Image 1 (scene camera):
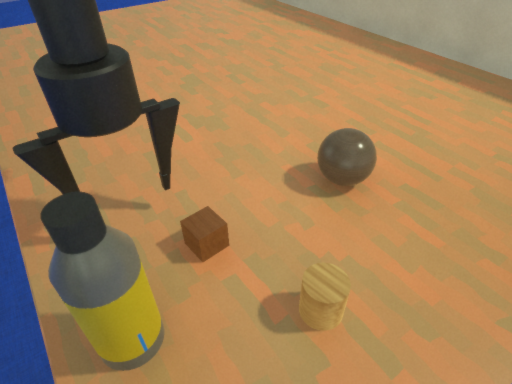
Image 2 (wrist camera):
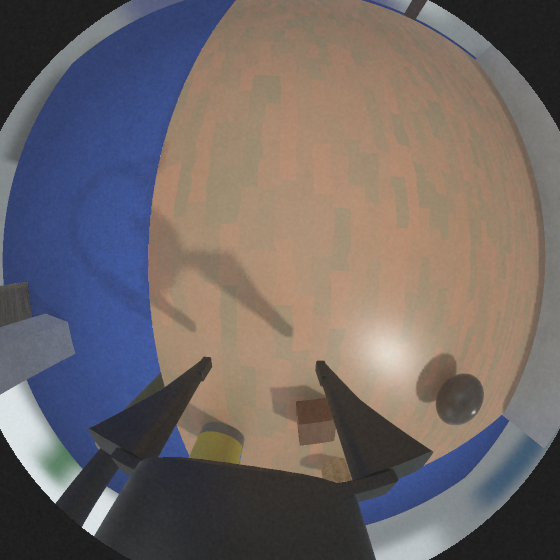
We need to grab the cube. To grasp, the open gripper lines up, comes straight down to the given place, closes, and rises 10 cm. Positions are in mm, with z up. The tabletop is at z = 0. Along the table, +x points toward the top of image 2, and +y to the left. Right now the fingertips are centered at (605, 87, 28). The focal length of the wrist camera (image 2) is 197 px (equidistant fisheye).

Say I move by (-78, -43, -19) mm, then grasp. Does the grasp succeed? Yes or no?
Yes

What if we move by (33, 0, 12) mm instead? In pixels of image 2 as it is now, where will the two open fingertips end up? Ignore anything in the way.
(201, 324) and (322, 328)

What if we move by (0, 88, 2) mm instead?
(122, 348) and (195, 363)
